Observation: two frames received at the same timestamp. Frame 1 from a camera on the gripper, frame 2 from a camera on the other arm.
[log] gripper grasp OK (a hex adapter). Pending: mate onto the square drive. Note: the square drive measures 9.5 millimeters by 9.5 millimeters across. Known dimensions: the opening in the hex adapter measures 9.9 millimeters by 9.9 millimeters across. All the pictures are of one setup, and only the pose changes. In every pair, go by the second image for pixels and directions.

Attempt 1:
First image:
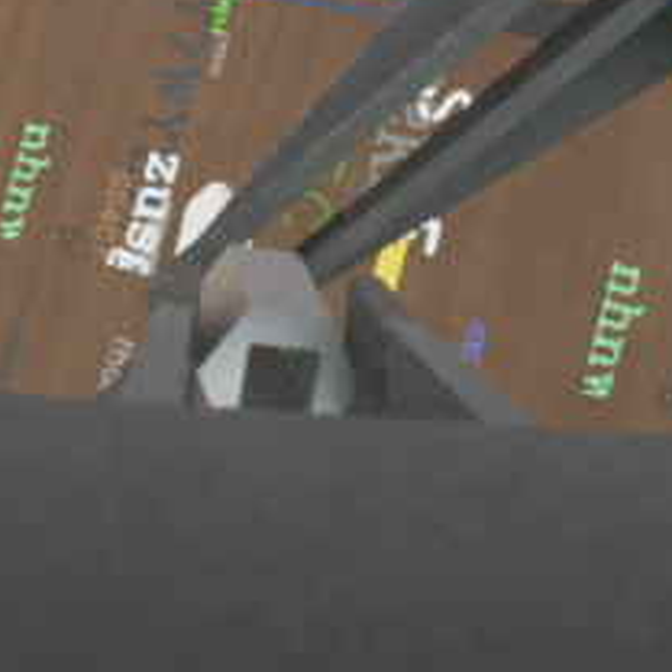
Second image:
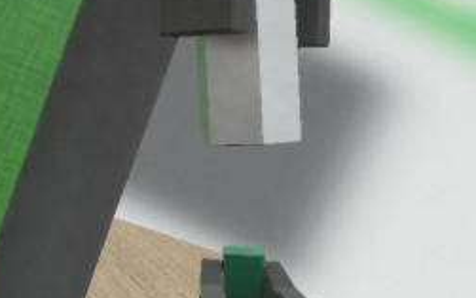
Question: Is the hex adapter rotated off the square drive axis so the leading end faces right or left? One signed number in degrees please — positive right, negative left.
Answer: 5
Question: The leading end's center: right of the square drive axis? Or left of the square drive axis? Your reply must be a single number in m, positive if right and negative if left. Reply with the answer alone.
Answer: 0.000
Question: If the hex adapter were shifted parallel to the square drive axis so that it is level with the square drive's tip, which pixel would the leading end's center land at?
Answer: (244, 258)
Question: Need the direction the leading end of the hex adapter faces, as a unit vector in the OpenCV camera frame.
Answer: [0.05, 0.96, 0.27]

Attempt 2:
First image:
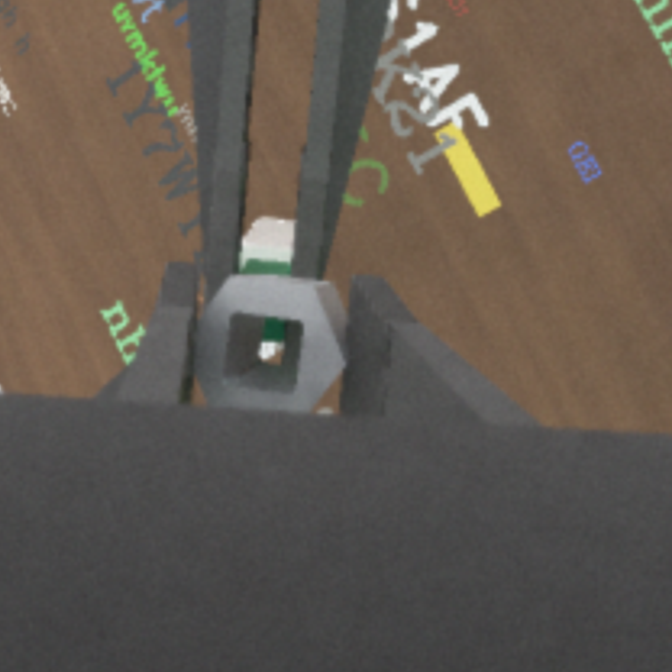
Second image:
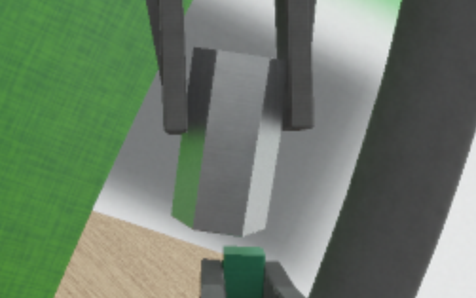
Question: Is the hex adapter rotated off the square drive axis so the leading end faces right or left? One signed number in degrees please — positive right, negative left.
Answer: -6
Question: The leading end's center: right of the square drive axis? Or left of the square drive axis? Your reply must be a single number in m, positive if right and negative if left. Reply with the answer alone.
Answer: -0.006
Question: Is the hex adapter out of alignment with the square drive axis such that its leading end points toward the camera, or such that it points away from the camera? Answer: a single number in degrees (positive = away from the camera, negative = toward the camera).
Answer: 5
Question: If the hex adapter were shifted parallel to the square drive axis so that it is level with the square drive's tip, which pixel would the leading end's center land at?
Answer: (216, 247)
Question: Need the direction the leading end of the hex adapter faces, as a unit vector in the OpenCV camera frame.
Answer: [-0.14, 0.93, 0.35]

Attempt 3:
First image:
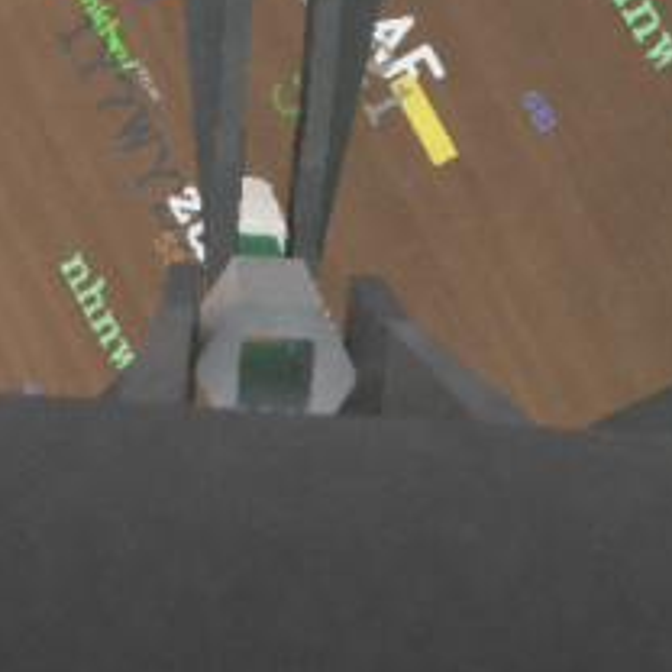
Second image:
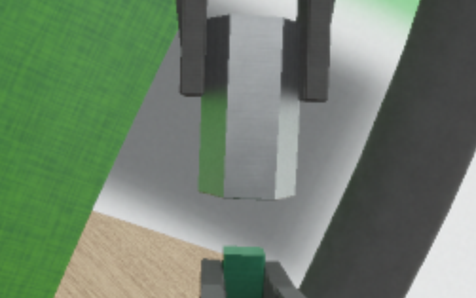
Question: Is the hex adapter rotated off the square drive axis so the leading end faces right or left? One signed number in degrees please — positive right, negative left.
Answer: 0
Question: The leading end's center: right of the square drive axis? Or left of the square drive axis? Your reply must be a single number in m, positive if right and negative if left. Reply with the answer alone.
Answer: 0.000
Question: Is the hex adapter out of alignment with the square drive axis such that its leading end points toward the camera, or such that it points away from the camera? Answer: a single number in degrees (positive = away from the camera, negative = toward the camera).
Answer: 0
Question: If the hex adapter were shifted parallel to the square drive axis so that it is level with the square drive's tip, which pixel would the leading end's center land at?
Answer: (243, 250)
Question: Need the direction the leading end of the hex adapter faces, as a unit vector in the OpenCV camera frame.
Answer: [-0.04, 0.96, 0.27]
